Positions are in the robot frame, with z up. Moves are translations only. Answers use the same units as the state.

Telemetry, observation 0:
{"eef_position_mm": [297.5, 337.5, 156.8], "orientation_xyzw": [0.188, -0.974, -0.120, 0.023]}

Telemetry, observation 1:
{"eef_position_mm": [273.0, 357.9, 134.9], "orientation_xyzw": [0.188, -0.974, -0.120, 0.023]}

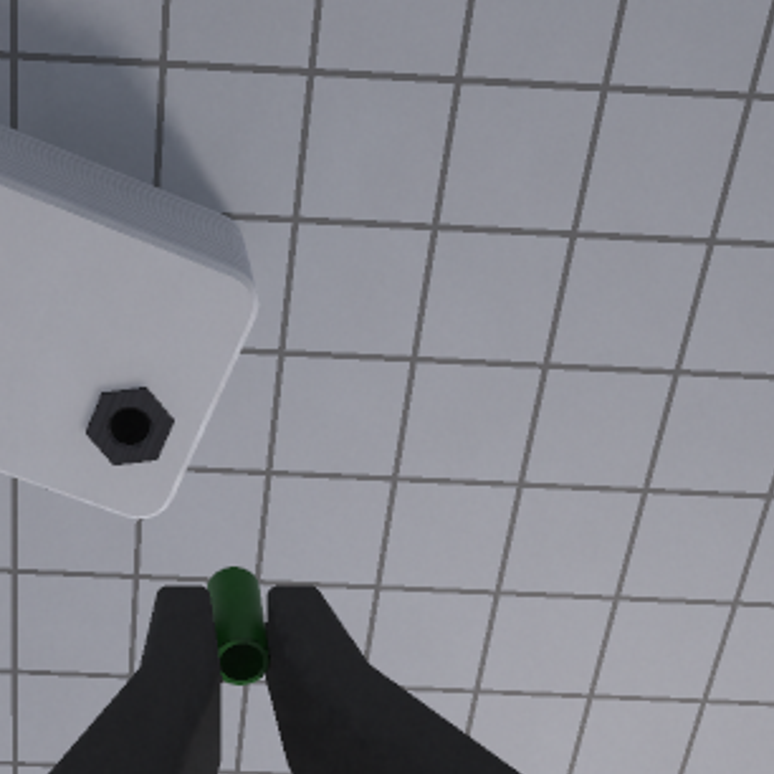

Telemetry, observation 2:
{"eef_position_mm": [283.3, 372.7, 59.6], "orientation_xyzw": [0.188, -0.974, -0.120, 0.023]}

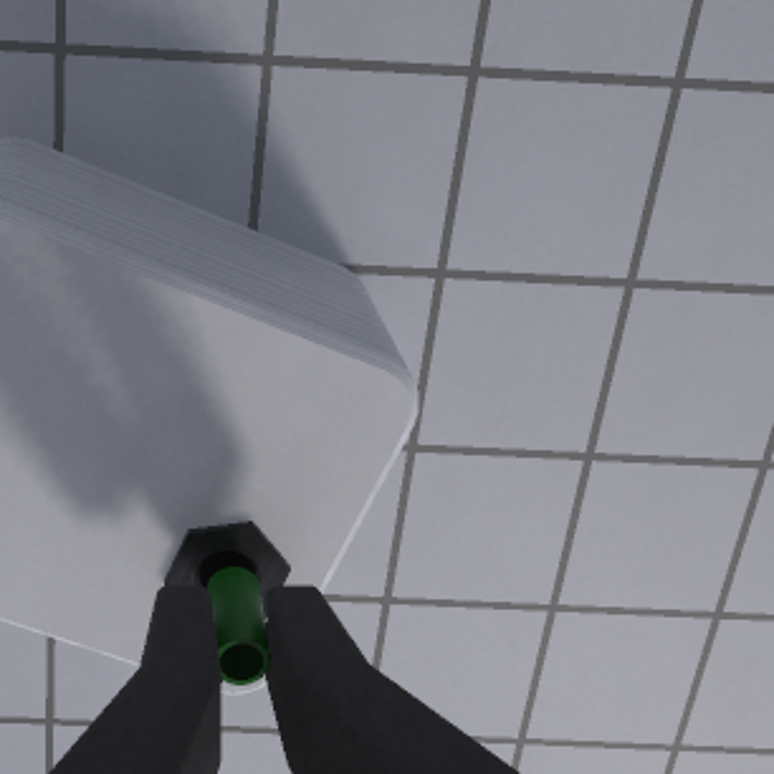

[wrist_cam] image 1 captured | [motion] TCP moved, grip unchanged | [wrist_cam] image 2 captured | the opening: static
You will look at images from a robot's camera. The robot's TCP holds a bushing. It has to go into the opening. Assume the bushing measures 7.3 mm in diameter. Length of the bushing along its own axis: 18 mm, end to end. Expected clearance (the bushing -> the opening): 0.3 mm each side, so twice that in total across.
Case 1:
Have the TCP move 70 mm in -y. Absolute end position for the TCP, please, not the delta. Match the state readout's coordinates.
[283.3, 302.7, 59.6]
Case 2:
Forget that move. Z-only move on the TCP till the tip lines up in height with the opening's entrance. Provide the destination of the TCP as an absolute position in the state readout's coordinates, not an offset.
[283.3, 372.7, 56.0]
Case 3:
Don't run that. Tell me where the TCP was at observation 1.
[273.0, 357.9, 134.9]
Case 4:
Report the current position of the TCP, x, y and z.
[283.3, 372.7, 59.6]
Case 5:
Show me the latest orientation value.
[0.188, -0.974, -0.120, 0.023]
